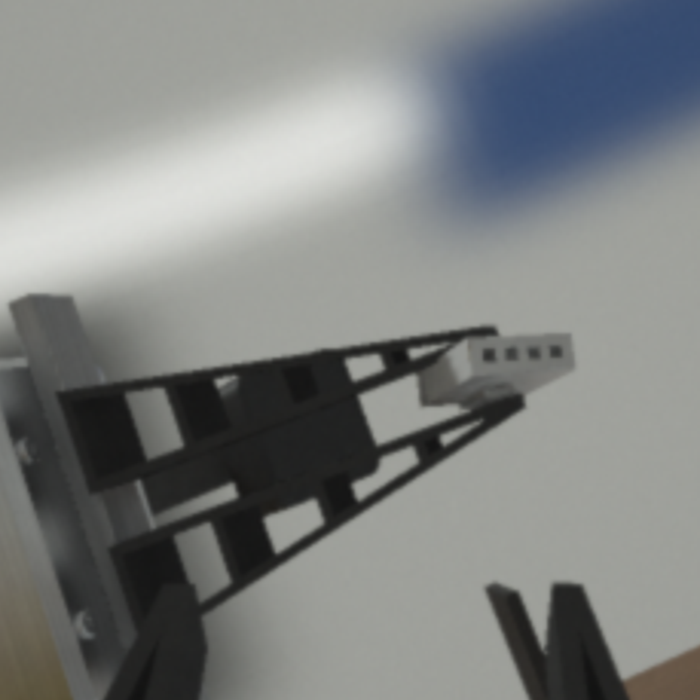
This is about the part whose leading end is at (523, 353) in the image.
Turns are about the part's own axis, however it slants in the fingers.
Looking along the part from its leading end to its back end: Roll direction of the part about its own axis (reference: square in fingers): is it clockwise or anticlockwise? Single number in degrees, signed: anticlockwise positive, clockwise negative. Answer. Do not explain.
-16
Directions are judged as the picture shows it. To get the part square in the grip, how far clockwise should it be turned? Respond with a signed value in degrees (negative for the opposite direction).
-16
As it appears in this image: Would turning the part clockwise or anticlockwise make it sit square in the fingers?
Anticlockwise
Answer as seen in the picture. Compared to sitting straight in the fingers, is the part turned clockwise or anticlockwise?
Clockwise
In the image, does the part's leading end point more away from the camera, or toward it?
Toward
